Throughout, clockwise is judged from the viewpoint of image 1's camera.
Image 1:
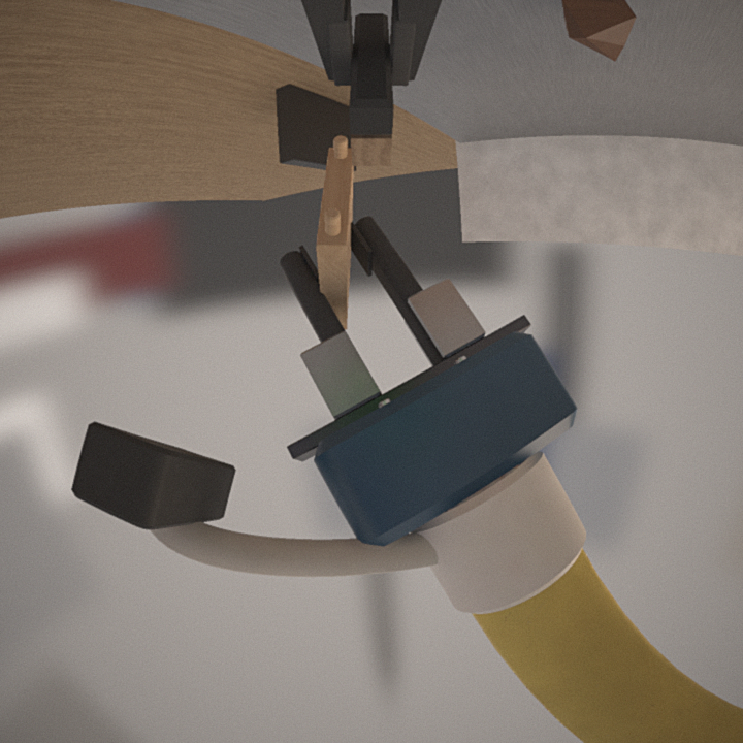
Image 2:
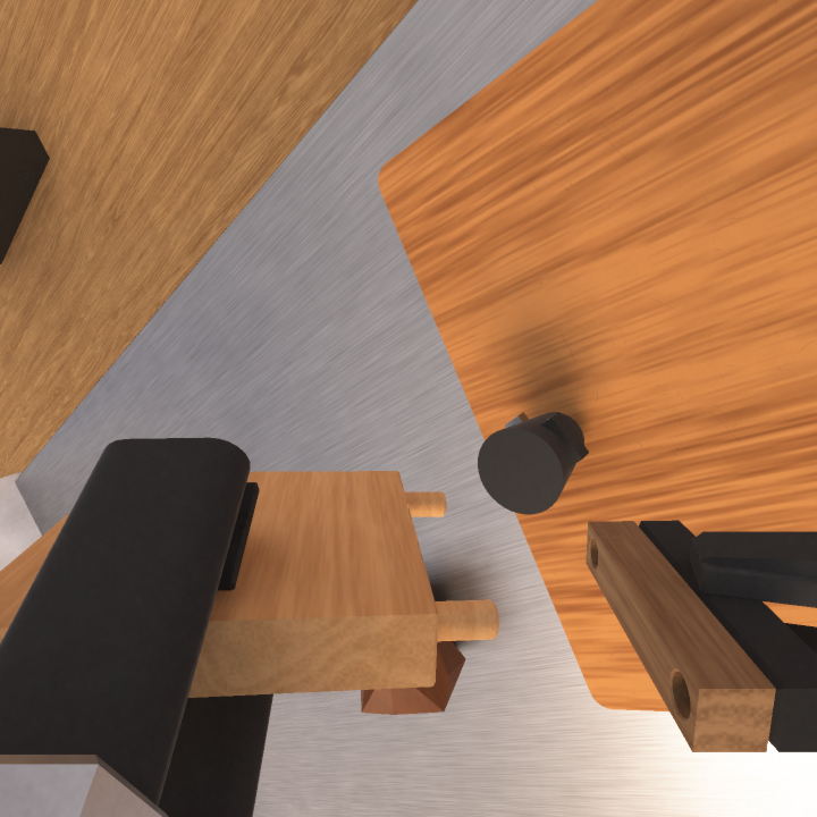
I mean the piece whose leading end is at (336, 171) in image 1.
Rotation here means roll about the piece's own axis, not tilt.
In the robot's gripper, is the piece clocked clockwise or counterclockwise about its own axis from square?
Clockwise
